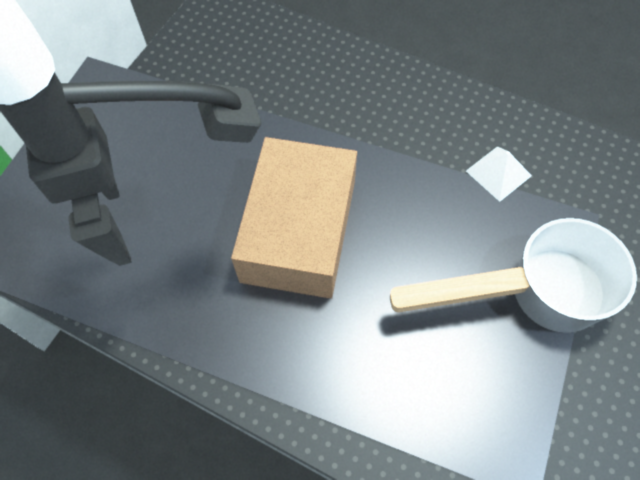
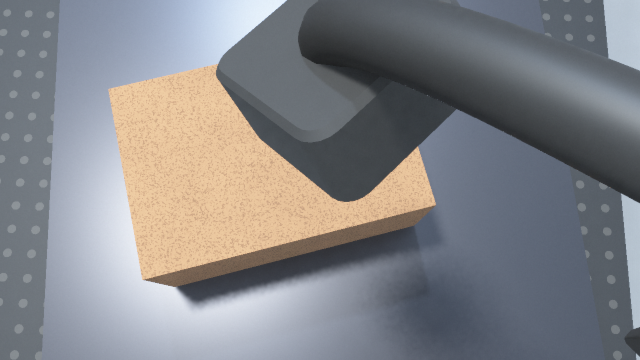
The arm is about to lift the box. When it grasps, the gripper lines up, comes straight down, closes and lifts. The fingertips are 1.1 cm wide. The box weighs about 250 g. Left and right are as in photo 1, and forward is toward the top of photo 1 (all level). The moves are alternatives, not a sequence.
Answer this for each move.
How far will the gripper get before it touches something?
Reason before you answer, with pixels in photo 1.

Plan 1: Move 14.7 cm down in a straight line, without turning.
Path of the gripper's tip: (119, 228) to (159, 287)
Height above the table: 12.0 cm to -2.8 cm
After 12.1 cm, a finger hits the table at (162, 307).
Answer: About 12.1 cm

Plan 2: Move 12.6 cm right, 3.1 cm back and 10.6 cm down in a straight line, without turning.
Path of the gripper's tip: (119, 228) to (263, 299)
Height above the table: 12.0 cm to 1.3 cm
After 13.6 cm, a finger hits the box at (235, 243).
Answer: About 13.6 cm
